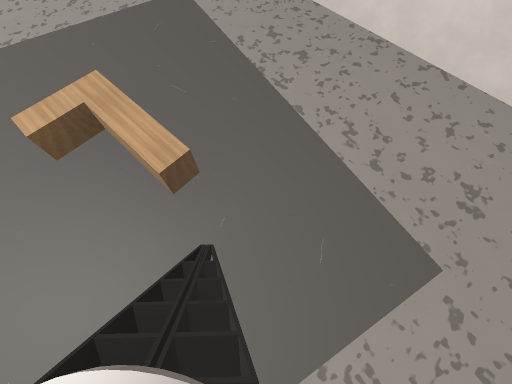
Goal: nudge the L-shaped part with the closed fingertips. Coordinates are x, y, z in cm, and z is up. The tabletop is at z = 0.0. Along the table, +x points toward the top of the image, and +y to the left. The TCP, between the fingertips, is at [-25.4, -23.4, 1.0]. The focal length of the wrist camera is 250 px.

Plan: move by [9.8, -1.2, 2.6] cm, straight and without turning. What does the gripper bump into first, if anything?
Nothing

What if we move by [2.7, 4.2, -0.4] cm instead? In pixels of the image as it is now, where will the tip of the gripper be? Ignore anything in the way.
[148, 209]

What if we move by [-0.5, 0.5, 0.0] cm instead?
[198, 258]

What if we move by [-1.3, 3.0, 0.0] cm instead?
[151, 272]

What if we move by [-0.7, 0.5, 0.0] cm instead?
[196, 262]

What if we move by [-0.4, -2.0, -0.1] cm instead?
[241, 256]

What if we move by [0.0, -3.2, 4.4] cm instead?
[262, 223]
